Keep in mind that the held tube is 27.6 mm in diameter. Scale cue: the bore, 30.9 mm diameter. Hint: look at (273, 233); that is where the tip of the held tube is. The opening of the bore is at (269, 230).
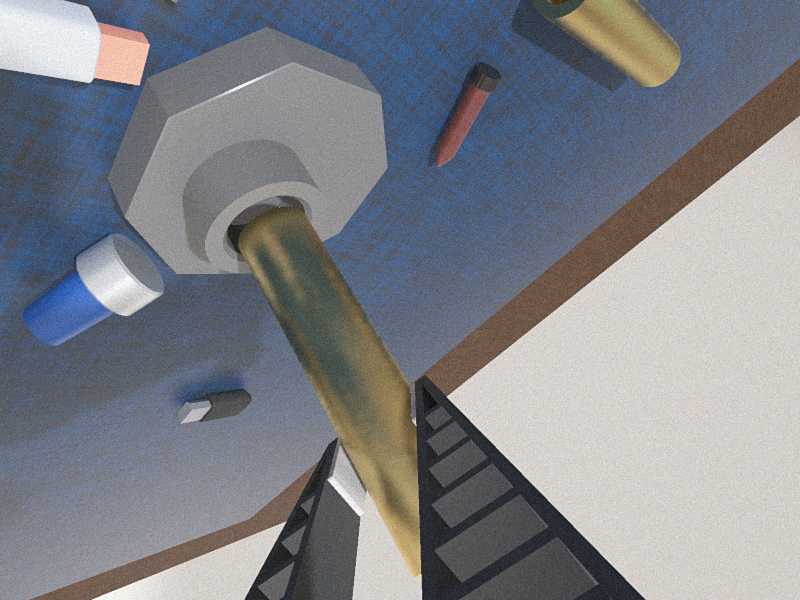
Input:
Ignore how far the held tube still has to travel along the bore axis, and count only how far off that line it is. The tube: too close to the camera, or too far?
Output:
Too far
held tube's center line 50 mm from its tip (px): (335, 340)
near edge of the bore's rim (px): (255, 207)
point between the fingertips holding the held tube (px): (389, 426)
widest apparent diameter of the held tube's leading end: 75 px
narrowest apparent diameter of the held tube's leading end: 44 px
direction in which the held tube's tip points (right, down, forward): [-0.50, -0.77, 0.38]
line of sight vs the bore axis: 54°
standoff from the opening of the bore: 0 mm
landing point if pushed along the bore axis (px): (273, 232)
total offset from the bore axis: 3 mm
